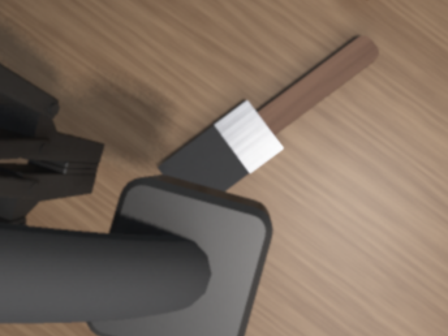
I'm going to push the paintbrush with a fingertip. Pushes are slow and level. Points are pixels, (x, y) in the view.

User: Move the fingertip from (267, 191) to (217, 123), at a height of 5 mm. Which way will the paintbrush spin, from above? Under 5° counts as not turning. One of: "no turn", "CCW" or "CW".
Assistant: CW
